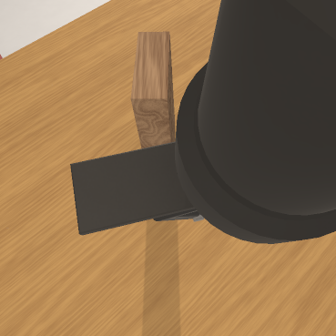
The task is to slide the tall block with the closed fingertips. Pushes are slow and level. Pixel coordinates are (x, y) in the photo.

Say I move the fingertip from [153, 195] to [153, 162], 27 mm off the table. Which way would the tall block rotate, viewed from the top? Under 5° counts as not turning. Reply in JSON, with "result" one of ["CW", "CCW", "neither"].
{"result": "neither"}
